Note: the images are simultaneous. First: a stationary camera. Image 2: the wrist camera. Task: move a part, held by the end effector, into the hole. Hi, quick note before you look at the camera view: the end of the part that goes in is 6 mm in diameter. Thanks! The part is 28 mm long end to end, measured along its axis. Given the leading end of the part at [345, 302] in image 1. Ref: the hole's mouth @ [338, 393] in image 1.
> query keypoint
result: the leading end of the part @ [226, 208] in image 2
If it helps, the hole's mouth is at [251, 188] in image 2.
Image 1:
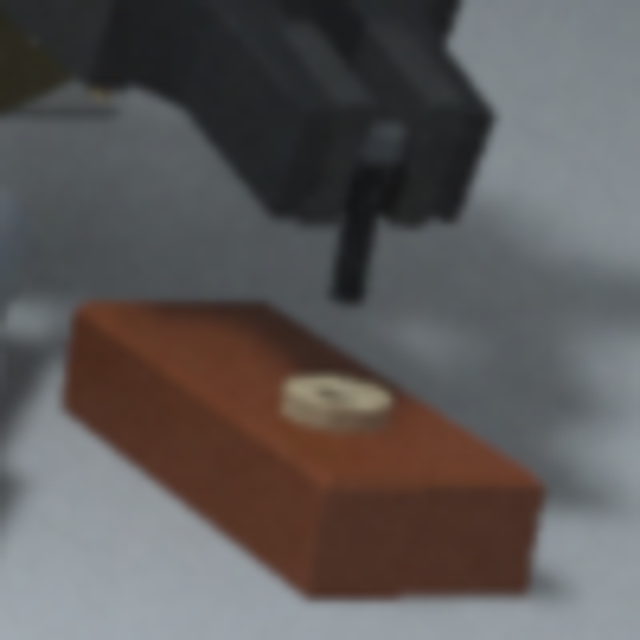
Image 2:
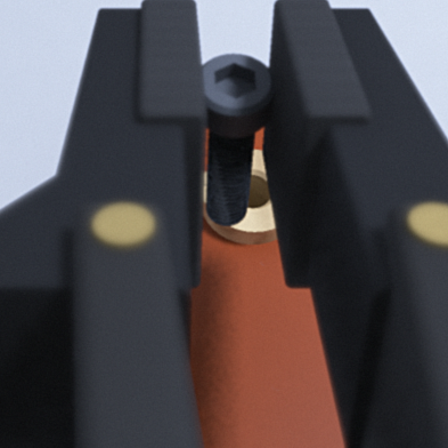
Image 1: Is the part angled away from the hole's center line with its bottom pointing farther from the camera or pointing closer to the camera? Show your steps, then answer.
If it were straight, the part would be seen about 75° from end-on
It's seen about 78° from end-on
Its top leans 78 - 75 = 3° farther from the camera, so its bottom points closer to the camera
So: Closer

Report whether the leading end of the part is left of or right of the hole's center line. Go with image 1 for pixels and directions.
Left

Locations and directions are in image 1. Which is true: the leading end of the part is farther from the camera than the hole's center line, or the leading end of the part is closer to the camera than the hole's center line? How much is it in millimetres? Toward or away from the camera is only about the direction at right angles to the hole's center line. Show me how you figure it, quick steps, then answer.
Image 1: bottom at [345, 302], hole at [338, 393]
Image 2: bottom at [226, 208], hole at [251, 188]
Let g be the gap along the axis, d the offset away from image 1's camera, and s the offset to the right in image 1
s ≈ -1.1 mm
In image 1 it looks 14.1 mm out along the axis: 0.96 g + 0.27 d = 14.1
In image 2 it looks -3.3 mm out along the axis: 0.57 g - 0.77 d + 0.27 s = -3.3
Solving: g = 11.2 mm, d = 12.2 mm
So: Farther, 12.2 mm
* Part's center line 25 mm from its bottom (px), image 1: [372, 144]
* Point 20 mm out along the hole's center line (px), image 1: [358, 267]
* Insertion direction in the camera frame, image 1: [-0.07, 0.95, 0.31]
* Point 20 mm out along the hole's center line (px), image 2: [263, 107]
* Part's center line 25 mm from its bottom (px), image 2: [234, 96]
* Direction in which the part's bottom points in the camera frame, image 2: [0.03, 0.62, 0.79]
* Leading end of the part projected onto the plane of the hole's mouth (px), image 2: [221, 250]
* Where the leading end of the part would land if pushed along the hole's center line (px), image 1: [334, 370]

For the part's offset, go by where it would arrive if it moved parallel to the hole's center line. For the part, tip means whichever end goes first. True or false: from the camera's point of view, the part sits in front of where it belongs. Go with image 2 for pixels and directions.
True

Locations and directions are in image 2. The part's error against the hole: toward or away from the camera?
Toward

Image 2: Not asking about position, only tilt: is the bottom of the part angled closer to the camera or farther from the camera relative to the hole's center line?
Farther

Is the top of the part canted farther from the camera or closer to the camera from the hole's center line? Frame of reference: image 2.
Closer
